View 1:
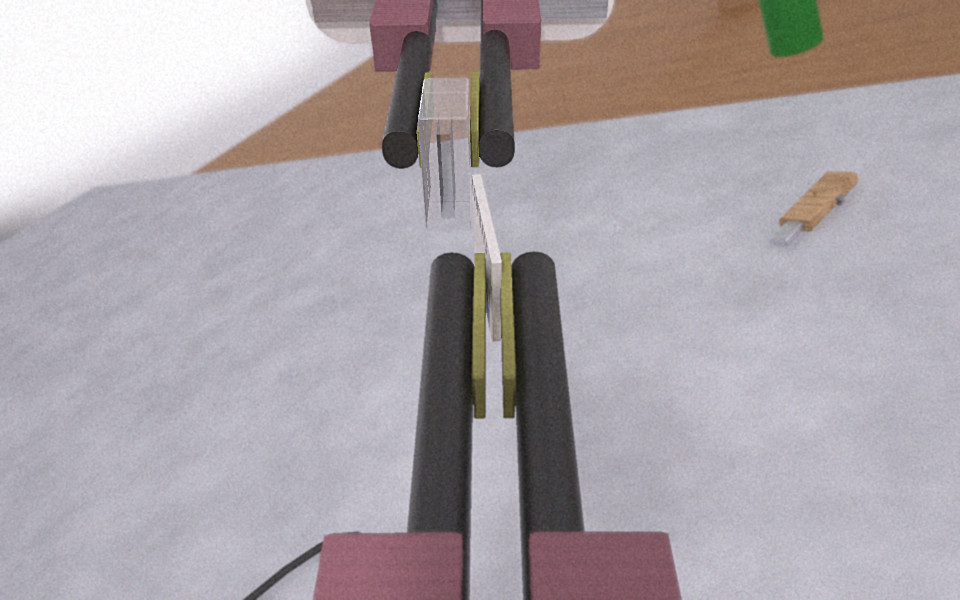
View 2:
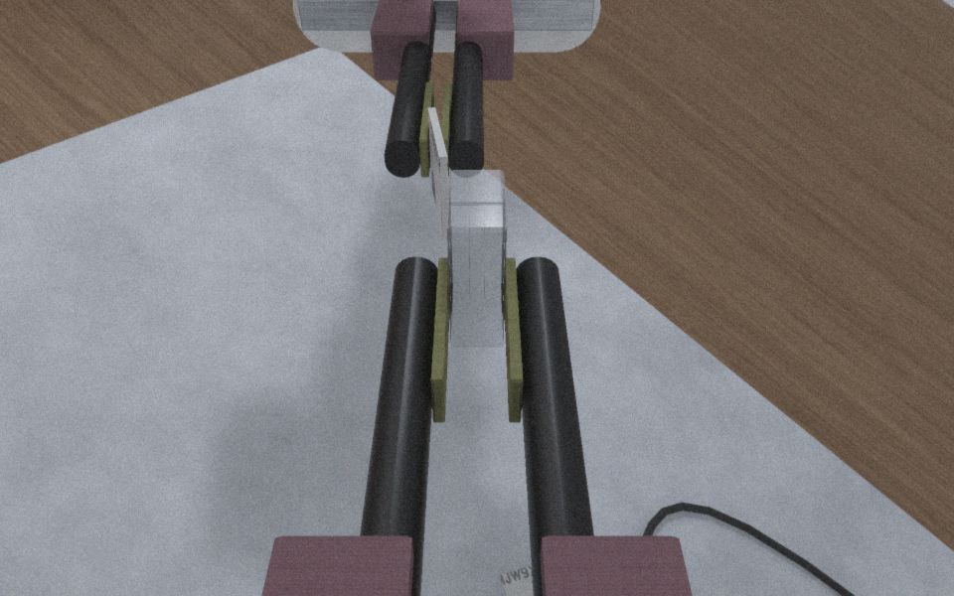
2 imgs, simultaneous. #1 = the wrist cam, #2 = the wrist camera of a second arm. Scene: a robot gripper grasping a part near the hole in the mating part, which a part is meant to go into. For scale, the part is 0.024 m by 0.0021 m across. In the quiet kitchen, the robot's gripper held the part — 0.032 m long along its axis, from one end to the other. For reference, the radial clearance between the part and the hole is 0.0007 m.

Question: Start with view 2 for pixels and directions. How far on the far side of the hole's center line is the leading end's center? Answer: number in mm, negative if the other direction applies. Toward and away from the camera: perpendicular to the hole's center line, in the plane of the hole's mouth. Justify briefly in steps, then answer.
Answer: View 2: leading end at (444, 199), hole at (476, 230)
View 1: leading end at (477, 214), hole at (445, 177)
Let g be the gap along the axis, d the offset away from view 2's camera, and s the offset to the right in view 2
s ≈ -8.3 mm
In view 2 it looks 8.1 mm out along the axis: 0.57 g - 0.82 d - 0.03 s = 8.1
In view 1 it looks 8.3 mm out along the axis: 0.52 g + 0.84 d + 0.13 s = 8.3
Solving: g = 15.8 mm, d = 1.4 mm
Final answer: +1.4
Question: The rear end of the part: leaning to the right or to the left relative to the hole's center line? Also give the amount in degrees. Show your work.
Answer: Leading end at (444, 199)
30 mm back along its center line: (433, 149)
If it were straight, that would be at (448, 143)
The difference has a component of 14.3 px to the left
At about 3.46 px/mm, that's 14.3 / 3.46 = 4.1 mm
Its rear end leans asin(4.1 / 30) = 8° that way, so its leading end points to the right
Final answer: left, 8°
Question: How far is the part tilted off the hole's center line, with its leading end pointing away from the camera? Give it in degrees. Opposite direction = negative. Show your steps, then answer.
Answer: Leading end at (444, 199)
30 mm back along its center line: (433, 149)
If it were straight, that would be at (448, 143)
The difference has a component of 6.2 px further from the camera
At about 3.08 px/mm, that's 6.2 / 3.08 = 2.0 mm
Its rear end leans asin(2.0 / 30) = 4° that way, so its leading end points nearer to the camera
Final answer: -4
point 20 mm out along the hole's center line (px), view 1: (442, 221)
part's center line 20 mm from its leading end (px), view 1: (488, 267)
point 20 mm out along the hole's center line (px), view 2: (476, 187)
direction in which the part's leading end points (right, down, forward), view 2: [0.14, 0.59, -0.80]
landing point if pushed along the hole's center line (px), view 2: (442, 234)
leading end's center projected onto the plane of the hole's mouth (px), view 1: (477, 180)
